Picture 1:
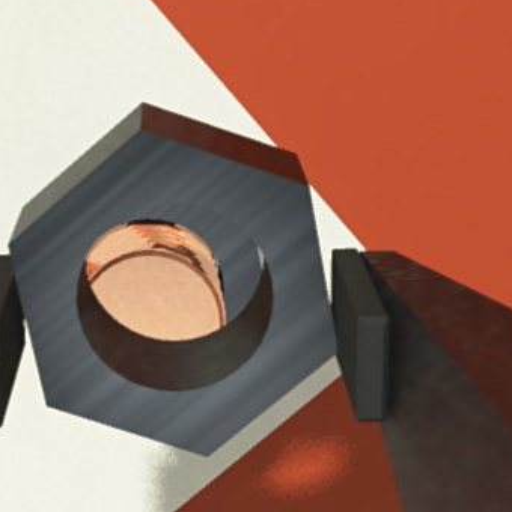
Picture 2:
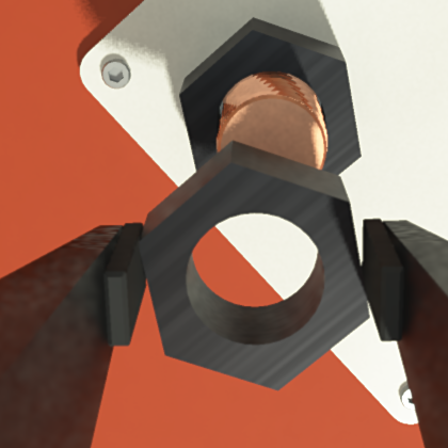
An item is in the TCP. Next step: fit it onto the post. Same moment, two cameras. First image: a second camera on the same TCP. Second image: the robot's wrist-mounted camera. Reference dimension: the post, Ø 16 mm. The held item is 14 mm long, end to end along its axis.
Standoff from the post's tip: 12.5 mm
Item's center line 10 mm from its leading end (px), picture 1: [174, 286]
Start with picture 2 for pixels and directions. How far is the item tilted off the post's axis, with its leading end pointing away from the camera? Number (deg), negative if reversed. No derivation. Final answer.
3
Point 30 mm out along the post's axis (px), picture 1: [148, 418]
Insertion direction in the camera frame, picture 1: [-0.01, -0.25, 0.97]
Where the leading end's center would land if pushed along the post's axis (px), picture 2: [255, 217]
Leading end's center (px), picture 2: [254, 247]
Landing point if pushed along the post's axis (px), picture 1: [172, 228]
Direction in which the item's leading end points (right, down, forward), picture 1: [0.00, -0.30, 0.95]
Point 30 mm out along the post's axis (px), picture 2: [275, 217]
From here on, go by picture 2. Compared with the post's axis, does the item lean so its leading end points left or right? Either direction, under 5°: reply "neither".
neither
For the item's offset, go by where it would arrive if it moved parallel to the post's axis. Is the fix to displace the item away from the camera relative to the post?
No
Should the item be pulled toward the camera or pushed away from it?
pulled
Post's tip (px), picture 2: [272, 149]
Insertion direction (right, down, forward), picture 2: [0.01, -0.36, 0.93]
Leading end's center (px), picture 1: [174, 255]
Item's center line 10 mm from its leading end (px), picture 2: [255, 271]
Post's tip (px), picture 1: [149, 324]
